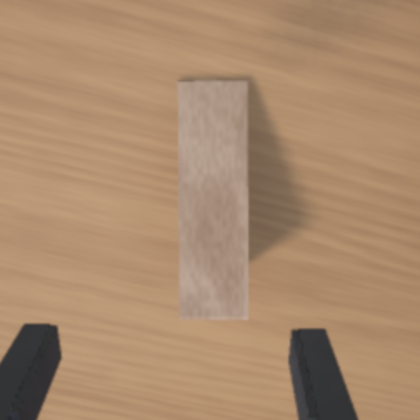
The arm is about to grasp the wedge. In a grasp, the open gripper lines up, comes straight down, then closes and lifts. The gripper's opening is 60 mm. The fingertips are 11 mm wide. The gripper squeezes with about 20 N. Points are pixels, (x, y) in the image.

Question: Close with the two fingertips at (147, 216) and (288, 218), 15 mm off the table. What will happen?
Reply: It's held firmly, and lifts cleanly.
